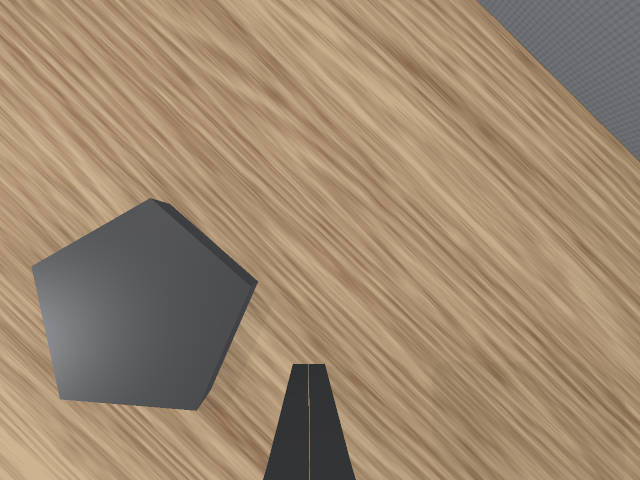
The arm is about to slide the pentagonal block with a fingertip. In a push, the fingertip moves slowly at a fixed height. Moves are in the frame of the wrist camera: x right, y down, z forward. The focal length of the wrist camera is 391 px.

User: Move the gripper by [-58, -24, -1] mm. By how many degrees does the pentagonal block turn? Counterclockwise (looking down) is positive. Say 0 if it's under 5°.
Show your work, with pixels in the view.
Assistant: The push goes from [308, 372] to [159, 311].
In the view, it goes mostly left.
The center of mass is at [149, 307].
The push's line passes through the center of mass.
Pushing left, through the center of mass, slides it with almost no turn.
Answer: 0

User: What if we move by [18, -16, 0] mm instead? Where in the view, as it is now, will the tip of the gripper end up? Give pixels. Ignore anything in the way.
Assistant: [355, 331]

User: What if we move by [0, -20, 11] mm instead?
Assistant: [309, 314]

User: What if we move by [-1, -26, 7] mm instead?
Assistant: [306, 303]

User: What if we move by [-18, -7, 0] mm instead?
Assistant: [264, 353]
